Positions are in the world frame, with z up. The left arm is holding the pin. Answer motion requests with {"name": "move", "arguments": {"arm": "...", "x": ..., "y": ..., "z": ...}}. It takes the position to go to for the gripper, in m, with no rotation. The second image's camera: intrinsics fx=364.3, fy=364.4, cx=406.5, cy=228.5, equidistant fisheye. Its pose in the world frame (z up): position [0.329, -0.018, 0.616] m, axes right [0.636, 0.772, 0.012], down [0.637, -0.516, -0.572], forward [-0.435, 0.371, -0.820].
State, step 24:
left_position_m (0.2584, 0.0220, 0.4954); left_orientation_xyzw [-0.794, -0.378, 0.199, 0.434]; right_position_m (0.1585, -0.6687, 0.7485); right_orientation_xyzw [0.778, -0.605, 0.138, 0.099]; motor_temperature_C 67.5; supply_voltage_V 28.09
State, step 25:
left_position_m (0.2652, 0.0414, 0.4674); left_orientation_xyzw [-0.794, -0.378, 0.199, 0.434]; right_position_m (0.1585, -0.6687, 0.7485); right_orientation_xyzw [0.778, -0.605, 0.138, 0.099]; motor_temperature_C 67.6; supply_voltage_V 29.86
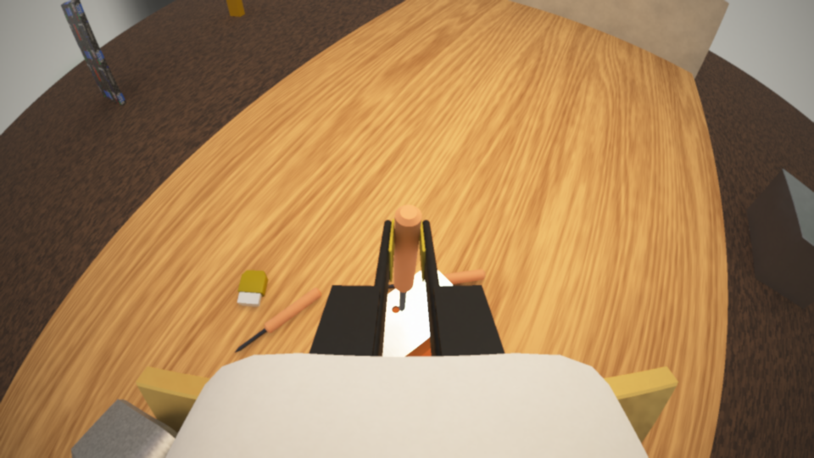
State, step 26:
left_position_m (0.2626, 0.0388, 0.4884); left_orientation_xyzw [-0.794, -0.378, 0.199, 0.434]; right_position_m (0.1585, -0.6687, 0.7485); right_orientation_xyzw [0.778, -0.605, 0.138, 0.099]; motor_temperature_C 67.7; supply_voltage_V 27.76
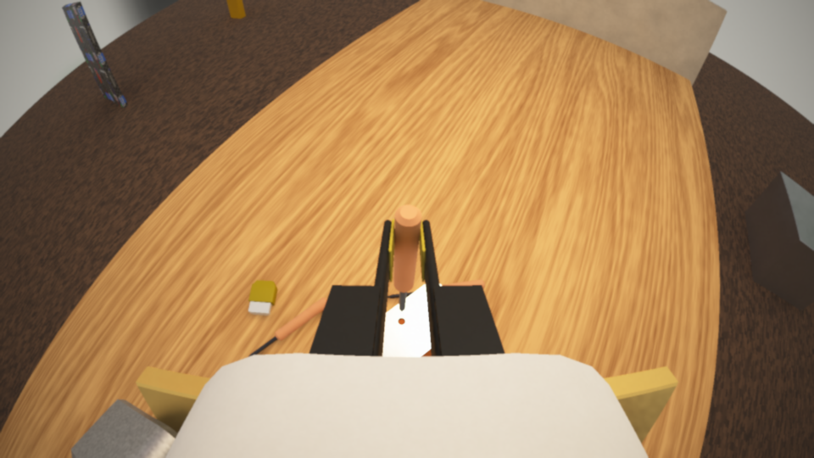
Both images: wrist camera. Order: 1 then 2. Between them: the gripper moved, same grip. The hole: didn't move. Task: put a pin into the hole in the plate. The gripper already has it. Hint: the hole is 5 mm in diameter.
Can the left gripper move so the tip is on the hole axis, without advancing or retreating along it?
{"name": "move", "arguments": {"arm": "left", "x": 0.2585, "y": 0.0419, "z": 0.4884}}

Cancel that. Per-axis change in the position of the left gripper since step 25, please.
(-0.0026, -0.0026, 0.0210)

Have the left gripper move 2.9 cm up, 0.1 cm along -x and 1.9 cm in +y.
{"name": "move", "arguments": {"arm": "left", "x": 0.2616, "y": 0.0578, "z": 0.5174}}
